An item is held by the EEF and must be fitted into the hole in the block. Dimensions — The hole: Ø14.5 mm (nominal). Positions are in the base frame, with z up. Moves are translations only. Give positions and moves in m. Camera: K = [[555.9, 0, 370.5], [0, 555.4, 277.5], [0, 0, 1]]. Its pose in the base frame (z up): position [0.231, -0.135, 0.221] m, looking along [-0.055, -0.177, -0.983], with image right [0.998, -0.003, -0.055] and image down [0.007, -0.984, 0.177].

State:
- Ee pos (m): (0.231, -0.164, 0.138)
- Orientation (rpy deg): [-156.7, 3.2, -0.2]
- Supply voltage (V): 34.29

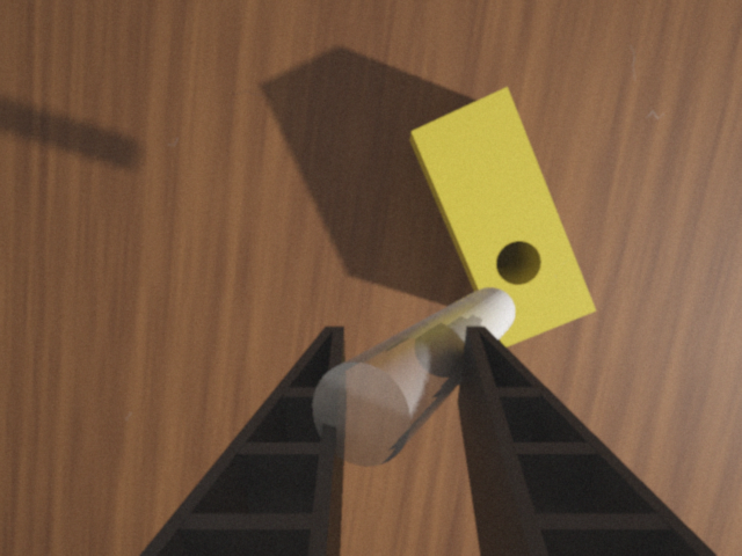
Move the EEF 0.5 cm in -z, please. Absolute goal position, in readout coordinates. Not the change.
(0.231, -0.164, 0.133)
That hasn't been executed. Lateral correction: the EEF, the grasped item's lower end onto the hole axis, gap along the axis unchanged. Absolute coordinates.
(0.247, -0.159, 0.138)
